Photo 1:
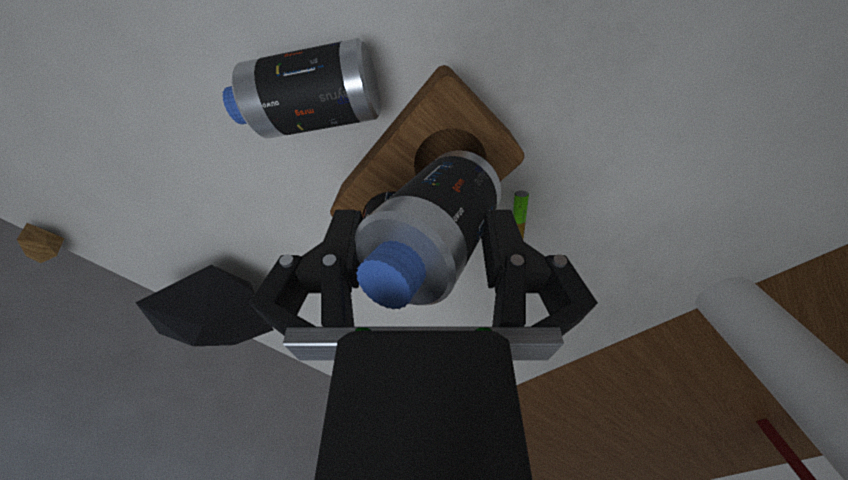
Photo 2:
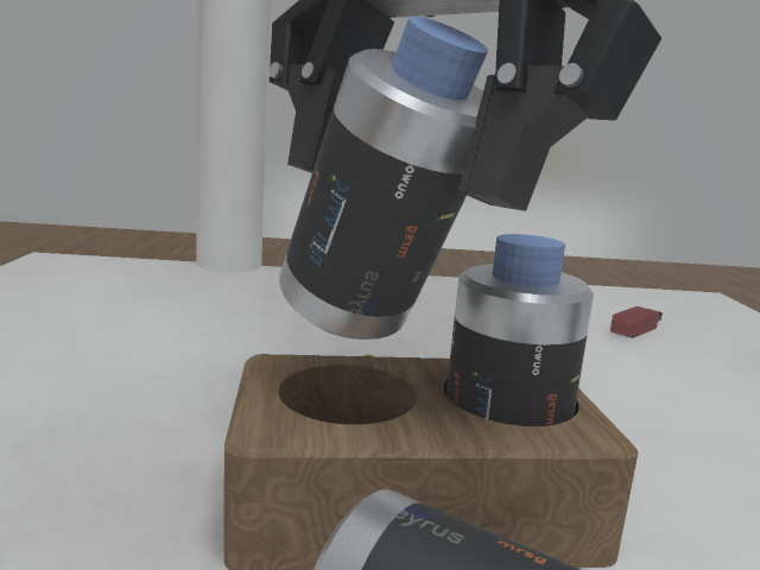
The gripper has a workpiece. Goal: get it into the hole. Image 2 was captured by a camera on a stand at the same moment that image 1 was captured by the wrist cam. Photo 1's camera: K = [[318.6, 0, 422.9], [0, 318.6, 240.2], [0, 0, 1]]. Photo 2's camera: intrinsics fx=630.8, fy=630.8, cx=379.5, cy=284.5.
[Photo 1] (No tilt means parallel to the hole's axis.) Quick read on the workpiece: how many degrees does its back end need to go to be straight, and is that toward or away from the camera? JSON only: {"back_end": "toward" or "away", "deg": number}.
{"back_end": "away", "deg": 8.6}

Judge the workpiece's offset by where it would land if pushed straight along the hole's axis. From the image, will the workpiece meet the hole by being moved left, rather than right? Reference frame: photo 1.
Yes

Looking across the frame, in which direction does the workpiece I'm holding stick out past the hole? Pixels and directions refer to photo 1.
To the right.

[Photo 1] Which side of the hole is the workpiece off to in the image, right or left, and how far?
Right, 4 mm

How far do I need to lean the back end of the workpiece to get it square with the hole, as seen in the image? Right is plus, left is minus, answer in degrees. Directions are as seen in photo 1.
23.0°

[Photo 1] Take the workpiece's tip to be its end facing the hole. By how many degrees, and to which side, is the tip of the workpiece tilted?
23.0° to the right
